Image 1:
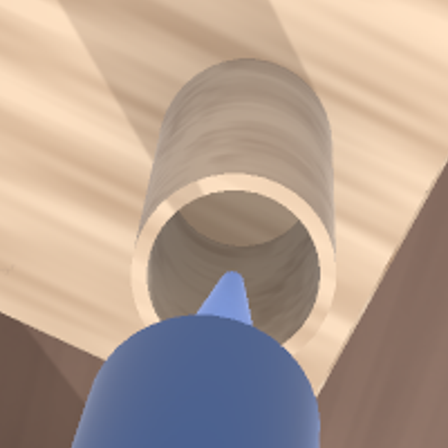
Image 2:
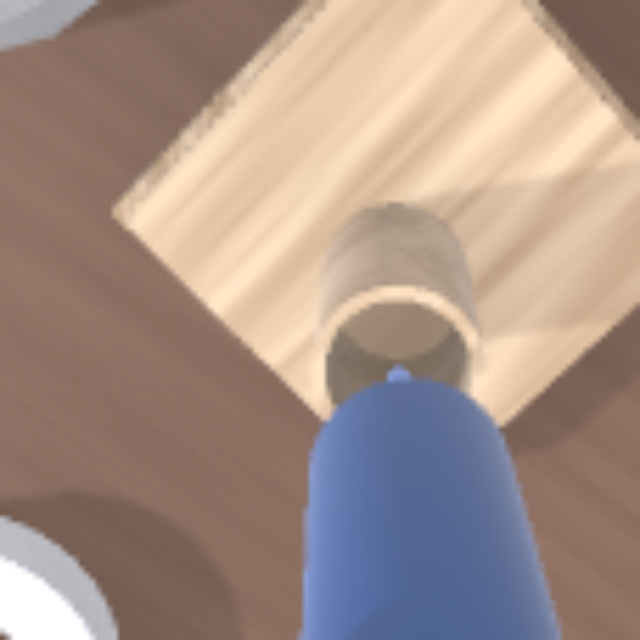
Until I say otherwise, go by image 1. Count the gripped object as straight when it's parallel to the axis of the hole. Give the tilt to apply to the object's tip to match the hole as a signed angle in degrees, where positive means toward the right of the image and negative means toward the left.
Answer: -2°

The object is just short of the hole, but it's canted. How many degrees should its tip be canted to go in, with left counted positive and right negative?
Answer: +2°

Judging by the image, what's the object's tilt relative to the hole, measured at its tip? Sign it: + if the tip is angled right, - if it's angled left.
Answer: 2°
